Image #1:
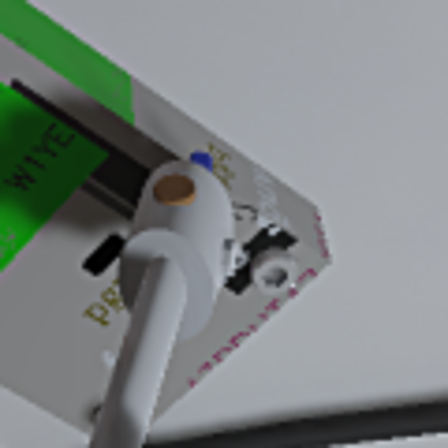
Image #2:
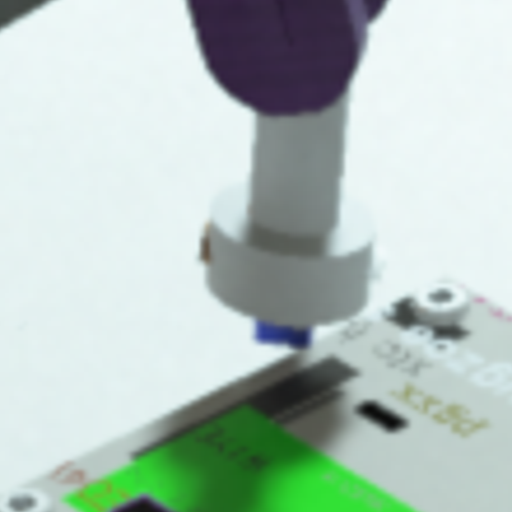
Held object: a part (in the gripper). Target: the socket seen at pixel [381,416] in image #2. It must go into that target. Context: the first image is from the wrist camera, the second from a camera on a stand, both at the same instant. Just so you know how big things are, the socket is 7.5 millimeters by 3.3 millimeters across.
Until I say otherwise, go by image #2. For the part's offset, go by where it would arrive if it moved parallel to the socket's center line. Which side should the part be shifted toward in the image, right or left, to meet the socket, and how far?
Right, 11 mm
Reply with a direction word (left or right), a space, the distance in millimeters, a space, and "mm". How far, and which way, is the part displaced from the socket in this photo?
left 11 mm
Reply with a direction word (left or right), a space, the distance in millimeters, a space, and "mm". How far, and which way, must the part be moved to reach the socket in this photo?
right 11 mm
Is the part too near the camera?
No
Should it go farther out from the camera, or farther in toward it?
Farther in toward the camera, 15 mm.
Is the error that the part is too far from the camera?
Yes
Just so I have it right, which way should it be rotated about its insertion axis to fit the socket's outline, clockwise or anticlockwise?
Clockwise
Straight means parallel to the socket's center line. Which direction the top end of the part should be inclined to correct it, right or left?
It should be inclined to the left.
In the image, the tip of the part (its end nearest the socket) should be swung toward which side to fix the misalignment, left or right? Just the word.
right
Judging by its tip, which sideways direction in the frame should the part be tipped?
Right
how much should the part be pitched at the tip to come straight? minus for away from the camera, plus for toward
+17°
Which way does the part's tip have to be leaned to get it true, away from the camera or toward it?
Toward
